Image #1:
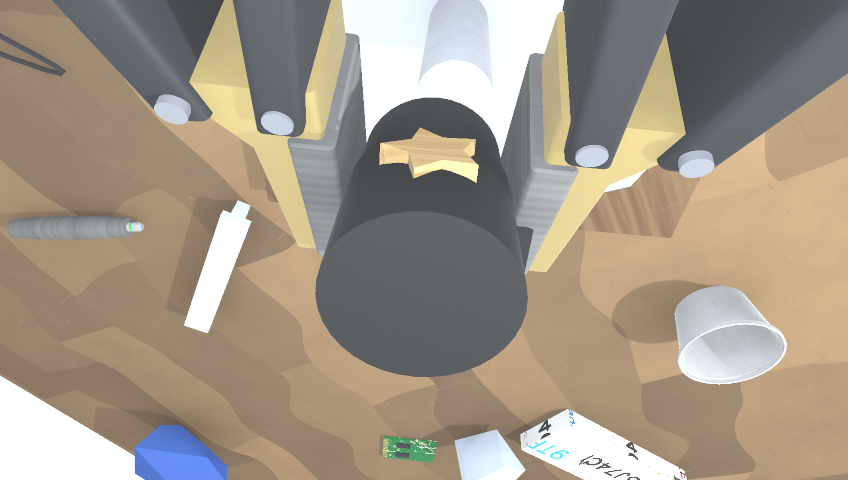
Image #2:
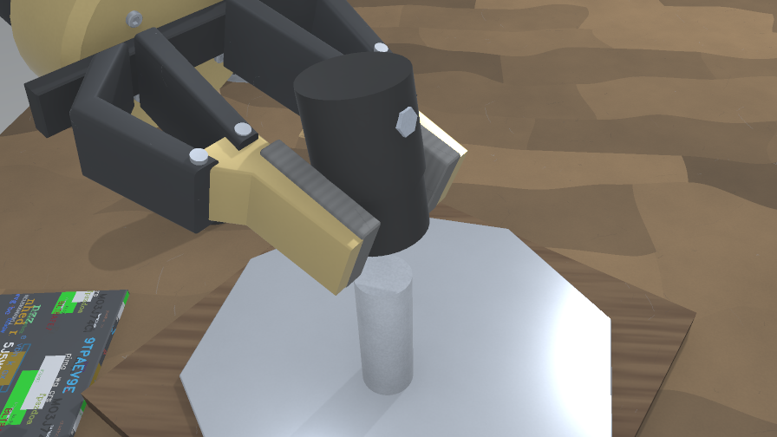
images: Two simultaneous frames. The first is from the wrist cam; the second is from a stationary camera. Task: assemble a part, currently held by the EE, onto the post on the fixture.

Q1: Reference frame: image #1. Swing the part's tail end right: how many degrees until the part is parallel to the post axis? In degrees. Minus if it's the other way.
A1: -1
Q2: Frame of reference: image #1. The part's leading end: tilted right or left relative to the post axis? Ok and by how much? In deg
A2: 1° left
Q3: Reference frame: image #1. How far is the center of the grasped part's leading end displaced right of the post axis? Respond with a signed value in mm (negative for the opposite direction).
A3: -4.3
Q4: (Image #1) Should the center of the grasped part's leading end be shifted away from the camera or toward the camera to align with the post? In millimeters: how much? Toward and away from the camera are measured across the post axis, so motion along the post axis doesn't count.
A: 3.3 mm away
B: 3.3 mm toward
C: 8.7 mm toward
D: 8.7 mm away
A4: B
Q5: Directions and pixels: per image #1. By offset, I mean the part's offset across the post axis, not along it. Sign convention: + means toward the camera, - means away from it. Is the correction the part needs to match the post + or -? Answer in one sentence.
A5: The correction is +.
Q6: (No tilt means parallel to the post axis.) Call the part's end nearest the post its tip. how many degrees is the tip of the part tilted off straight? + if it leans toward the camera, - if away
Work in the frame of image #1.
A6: -8°
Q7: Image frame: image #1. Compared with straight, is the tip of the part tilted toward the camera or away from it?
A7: The tip is tilted 8° away from the camera.
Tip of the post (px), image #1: (454, 97)
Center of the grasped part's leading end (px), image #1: (432, 162)
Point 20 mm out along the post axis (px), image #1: (452, 136)
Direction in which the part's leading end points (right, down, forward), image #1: [0.04, -0.53, 0.85]
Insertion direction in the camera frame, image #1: [0.06, -0.65, 0.76]
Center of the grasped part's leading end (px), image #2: (379, 226)
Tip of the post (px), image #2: (382, 274)
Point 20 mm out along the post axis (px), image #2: (380, 230)
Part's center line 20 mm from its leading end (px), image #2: (369, 169)
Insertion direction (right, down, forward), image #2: [0.03, 0.76, 0.65]
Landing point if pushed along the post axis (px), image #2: (383, 286)
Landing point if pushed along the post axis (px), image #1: (437, 107)
